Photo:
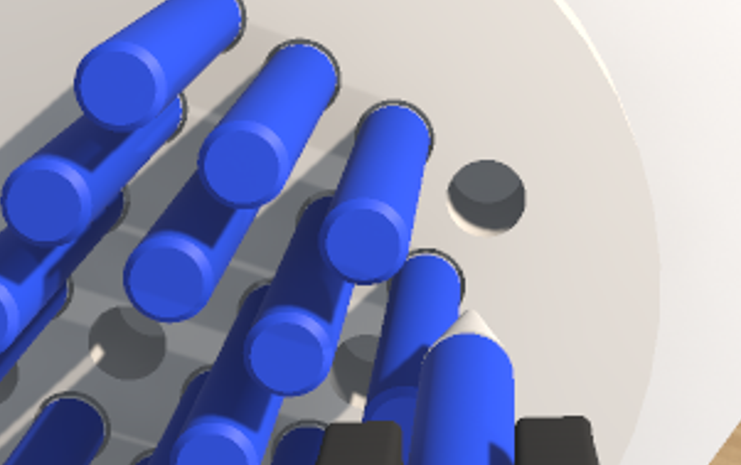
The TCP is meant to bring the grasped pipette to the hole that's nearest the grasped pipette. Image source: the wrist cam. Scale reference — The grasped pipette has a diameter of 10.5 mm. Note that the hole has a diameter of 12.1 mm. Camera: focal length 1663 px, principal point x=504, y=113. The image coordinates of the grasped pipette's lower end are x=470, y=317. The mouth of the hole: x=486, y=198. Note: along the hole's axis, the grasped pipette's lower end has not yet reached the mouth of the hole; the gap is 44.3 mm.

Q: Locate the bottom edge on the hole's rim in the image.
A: x=486, y=236
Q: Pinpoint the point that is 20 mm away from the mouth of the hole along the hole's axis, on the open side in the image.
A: x=485, y=234
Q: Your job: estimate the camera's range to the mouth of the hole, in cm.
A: 25.2 cm
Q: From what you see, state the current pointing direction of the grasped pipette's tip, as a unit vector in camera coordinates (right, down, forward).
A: [0.00, -0.20, 0.98]
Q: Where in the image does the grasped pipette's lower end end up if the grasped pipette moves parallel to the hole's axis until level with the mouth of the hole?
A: x=475, y=224
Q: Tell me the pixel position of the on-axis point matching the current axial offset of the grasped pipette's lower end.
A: x=483, y=286
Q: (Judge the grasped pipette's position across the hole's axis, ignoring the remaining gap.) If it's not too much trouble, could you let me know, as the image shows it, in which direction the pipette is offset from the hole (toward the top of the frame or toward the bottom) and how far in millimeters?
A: Toward the bottom of the frame, 4.1 mm
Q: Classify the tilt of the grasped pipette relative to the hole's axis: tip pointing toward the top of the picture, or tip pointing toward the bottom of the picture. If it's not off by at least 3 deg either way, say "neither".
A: neither
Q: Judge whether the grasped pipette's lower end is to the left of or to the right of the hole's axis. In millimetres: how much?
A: 1.6 mm left
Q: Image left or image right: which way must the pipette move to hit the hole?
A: Image right
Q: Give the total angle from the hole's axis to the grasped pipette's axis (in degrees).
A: 0
